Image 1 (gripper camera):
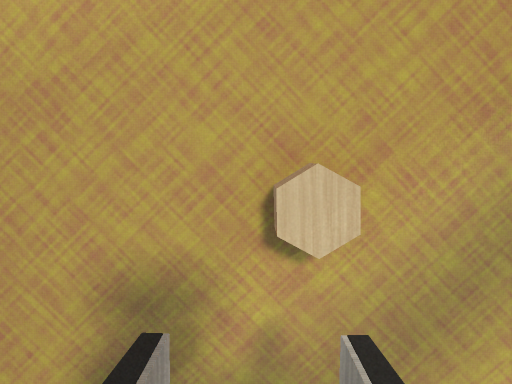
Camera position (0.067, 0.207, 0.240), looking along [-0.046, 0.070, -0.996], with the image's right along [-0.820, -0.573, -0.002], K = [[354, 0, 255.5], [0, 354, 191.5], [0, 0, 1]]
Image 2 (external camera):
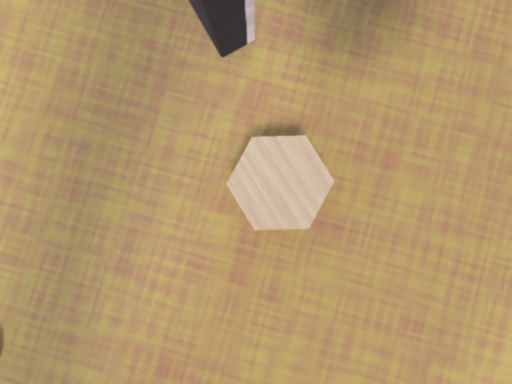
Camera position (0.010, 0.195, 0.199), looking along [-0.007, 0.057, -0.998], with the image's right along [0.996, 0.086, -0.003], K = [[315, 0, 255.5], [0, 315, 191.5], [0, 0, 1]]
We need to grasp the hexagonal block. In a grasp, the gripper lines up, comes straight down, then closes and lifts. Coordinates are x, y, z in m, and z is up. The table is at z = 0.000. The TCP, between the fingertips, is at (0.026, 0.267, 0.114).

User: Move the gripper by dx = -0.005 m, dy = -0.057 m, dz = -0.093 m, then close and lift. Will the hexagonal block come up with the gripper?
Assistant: Yes

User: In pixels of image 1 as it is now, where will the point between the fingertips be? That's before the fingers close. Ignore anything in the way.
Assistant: (315, 208)

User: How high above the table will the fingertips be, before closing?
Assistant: 0.021 m
